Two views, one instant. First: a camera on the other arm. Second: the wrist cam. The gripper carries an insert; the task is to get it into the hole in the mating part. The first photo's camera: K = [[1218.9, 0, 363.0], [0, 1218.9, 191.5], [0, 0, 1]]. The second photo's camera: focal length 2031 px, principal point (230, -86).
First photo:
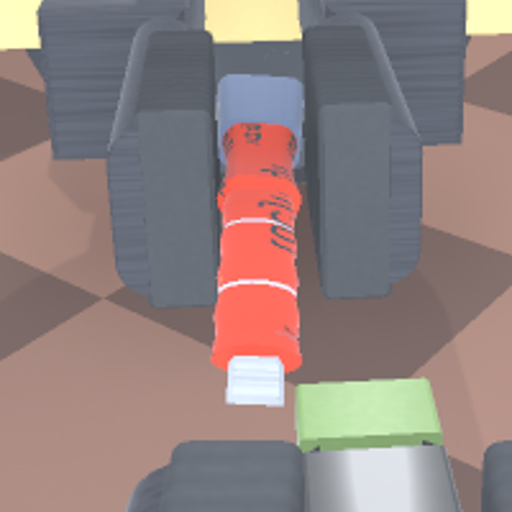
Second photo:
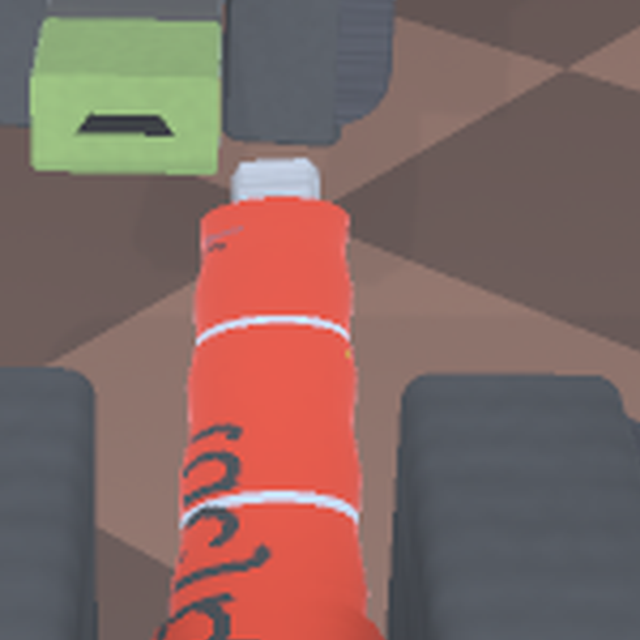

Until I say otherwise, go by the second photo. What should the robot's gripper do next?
Twist the insert 6° clockwise, as seen from its back end. Move the insert 7.4 mm to the left. Then push it straight in.
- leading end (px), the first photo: (255, 400)
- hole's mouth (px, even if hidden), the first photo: (362, 414)
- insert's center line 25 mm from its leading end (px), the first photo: (258, 239)
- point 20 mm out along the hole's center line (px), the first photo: (341, 277)
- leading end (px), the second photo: (275, 165)
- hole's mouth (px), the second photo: (124, 124)
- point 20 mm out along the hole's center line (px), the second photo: (96, 364)
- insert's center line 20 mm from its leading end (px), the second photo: (271, 417)
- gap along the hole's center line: 2.9 mm
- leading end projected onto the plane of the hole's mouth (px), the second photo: (274, 136)
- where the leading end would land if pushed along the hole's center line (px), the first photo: (256, 425)
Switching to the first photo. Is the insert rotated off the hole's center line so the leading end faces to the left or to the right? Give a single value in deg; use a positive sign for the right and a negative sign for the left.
-1
